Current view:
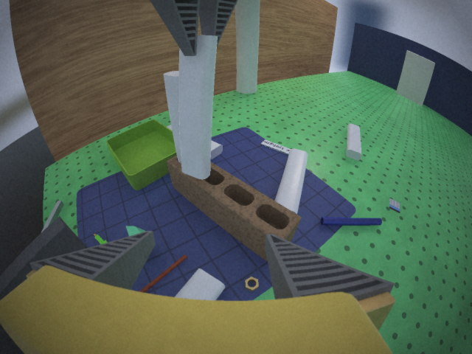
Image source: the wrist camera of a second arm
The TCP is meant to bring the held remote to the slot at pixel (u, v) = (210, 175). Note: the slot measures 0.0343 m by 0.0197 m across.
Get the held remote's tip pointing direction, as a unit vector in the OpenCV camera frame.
[-0.09, 0.80, 0.59]
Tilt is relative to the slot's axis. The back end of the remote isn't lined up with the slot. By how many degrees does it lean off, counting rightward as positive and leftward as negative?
+5.8°
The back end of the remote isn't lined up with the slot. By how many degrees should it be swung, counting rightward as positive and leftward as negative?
-5.8°
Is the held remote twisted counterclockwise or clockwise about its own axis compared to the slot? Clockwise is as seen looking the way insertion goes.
counterclockwise
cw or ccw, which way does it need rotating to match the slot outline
cw
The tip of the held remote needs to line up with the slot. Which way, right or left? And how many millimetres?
right, 16.1 mm
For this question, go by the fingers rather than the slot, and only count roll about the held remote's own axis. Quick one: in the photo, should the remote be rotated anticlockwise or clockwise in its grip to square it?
It should be rotated clockwise in its grip.
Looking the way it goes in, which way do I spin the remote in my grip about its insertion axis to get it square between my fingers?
Clockwise
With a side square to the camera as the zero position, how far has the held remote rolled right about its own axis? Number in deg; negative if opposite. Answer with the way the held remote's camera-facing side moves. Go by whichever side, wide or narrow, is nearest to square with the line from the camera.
-35.1
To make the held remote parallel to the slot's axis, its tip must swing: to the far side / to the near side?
far side
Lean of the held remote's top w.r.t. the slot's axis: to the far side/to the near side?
far side
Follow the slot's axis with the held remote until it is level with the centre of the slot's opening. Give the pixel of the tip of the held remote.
(197, 180)
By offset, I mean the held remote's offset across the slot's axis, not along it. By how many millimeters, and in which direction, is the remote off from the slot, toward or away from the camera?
6.4 mm toward the camera
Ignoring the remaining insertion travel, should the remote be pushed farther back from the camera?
Yes.
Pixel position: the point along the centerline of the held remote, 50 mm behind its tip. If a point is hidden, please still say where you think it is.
(195, 129)
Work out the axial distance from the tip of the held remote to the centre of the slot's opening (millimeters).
13.4 mm
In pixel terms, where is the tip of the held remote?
(195, 171)
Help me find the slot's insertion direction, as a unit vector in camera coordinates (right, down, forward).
[-0.01, 0.74, 0.67]
